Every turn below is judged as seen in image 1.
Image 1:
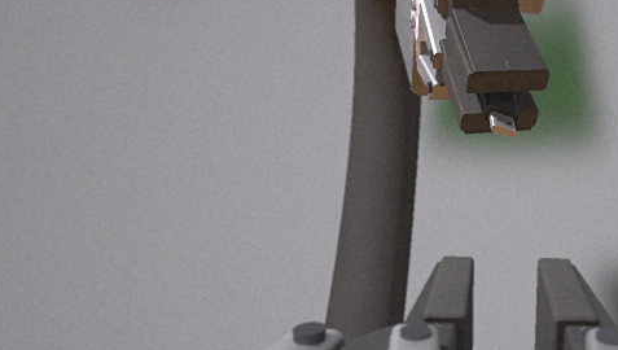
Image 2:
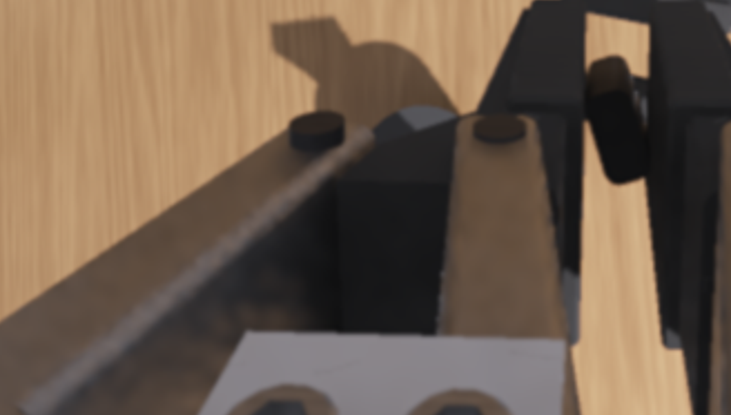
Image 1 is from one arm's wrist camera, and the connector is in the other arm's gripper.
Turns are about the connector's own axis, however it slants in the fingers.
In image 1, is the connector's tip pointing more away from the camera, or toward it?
toward

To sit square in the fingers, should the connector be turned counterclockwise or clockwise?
counterclockwise
